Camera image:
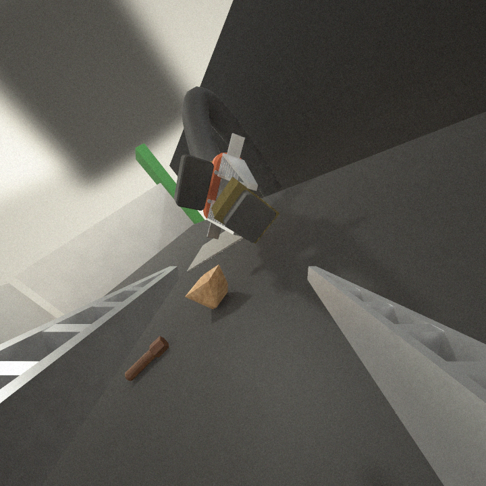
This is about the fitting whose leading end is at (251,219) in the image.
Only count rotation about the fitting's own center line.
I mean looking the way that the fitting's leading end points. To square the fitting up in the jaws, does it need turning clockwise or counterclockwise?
clockwise
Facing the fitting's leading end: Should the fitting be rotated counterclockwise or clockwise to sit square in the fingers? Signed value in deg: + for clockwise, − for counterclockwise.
-19
